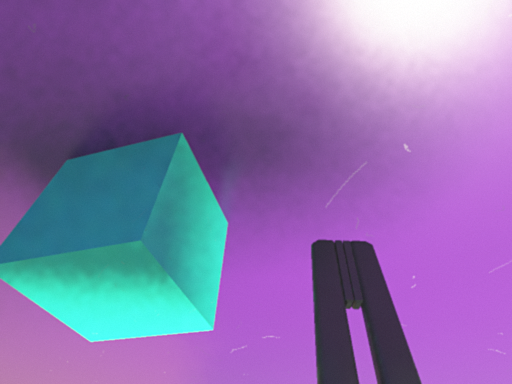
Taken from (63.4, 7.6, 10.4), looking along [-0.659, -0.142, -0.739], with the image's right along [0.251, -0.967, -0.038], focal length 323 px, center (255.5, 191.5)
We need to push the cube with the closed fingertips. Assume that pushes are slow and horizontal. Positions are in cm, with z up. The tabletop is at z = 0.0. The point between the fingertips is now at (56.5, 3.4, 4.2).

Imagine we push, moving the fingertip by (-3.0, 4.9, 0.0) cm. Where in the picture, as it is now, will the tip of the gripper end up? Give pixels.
(168, 269)

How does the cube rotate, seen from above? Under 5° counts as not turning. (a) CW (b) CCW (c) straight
c

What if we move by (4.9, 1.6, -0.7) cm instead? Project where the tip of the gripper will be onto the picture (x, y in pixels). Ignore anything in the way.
(364, 63)

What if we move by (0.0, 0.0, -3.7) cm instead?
(325, 167)
